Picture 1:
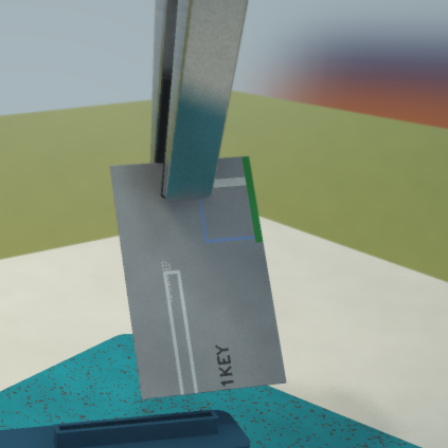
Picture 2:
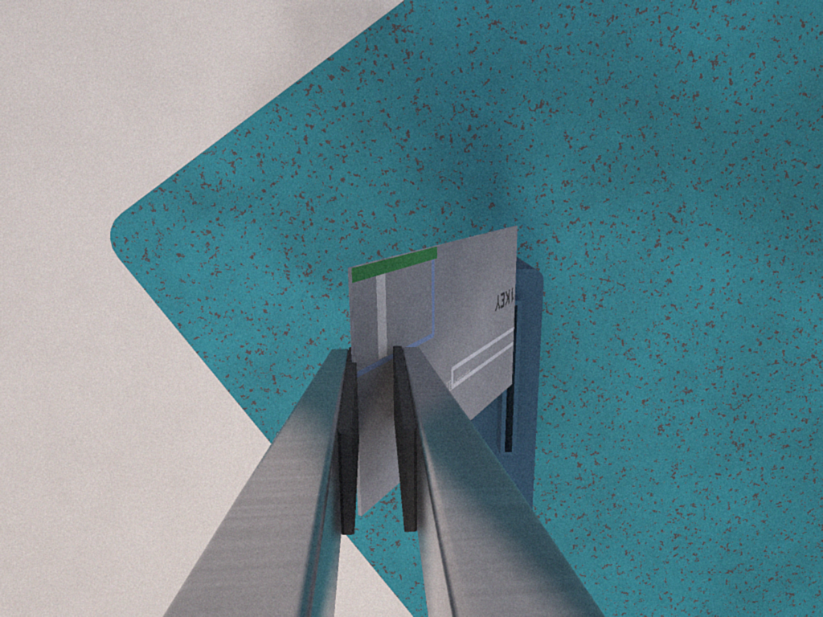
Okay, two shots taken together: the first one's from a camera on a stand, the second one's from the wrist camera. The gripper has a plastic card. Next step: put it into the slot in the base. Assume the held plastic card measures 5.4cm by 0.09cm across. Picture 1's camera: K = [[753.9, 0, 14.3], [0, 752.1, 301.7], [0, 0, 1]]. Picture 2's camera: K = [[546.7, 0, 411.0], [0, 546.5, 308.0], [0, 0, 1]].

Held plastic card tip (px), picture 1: [215, 391]
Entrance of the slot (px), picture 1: [136, 421]
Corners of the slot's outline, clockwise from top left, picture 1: [58, 426], [210, 412], [213, 416], [60, 430]
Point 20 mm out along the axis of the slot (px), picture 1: [140, 371]
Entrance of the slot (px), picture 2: [510, 381]
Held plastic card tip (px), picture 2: [513, 307]
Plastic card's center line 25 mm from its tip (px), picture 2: [481, 326]
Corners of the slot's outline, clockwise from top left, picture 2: [509, 305], [517, 305], [511, 452], [504, 452]
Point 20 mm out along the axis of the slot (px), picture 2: [523, 403]
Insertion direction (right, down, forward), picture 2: [-0.02, -0.23, 0.97]
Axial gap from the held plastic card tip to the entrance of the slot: 8 mm
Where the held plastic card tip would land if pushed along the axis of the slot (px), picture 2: [508, 302]
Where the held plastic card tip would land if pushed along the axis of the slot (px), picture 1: [212, 411]
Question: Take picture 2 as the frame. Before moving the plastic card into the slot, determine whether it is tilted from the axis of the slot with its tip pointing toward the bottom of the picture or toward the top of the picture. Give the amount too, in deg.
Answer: 2° up
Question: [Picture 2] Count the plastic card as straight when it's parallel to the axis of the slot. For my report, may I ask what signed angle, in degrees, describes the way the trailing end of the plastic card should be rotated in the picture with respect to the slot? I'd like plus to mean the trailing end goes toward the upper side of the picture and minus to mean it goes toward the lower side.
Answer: +2°
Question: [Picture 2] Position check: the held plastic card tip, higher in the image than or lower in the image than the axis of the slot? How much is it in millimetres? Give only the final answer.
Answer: 29 mm higher
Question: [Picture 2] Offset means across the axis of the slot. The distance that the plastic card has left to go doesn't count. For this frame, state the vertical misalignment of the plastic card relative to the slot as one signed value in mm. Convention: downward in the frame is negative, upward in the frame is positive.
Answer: +29 mm
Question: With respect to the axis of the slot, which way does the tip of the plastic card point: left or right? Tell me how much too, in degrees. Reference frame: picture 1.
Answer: 13° right
